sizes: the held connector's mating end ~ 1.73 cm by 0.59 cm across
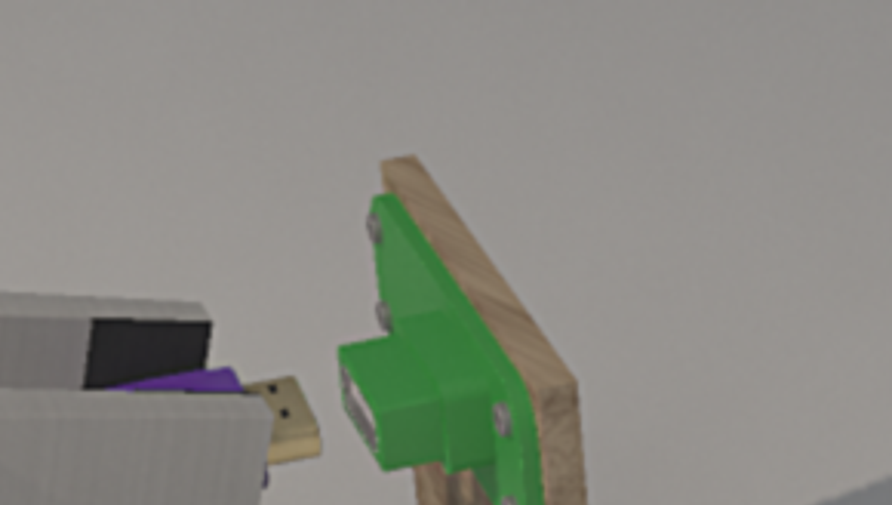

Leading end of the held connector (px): (308, 415)
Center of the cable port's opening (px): (358, 408)
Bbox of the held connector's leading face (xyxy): [292, 369, 323, 462]
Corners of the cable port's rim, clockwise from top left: (339, 361), (373, 416), (378, 457), (344, 401)
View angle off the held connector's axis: 82°
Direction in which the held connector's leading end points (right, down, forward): [0.95, -0.20, 0.23]
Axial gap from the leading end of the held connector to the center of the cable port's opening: 6.9 mm
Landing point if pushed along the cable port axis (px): (356, 404)
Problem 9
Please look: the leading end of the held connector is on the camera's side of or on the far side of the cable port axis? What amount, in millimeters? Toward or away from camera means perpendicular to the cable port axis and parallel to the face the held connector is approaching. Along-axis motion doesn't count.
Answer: Unclear from this view: probably between 4.0 mm to the camera's side and 6.0 mm to the far side. I'd look again from closer, or from another side.
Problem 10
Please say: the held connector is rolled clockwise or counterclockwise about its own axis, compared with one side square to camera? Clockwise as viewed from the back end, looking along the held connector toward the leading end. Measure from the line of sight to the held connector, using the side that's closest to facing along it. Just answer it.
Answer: Clockwise
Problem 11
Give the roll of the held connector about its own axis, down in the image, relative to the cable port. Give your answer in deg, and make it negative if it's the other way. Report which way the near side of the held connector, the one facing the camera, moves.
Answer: 0
